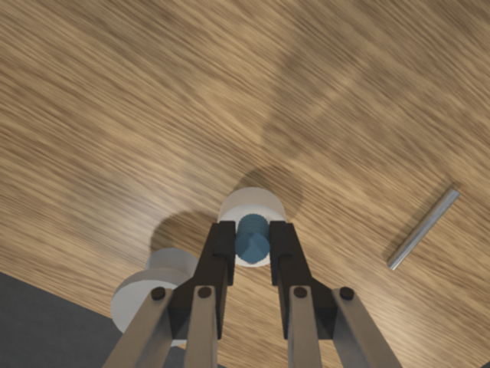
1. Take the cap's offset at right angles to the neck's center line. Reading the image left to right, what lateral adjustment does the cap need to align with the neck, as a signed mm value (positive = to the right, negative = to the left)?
-0.9 mm
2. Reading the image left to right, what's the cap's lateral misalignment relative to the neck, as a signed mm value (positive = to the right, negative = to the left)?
+0.9 mm
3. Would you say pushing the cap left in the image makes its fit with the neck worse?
No
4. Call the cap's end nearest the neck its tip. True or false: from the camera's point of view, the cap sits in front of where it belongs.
True
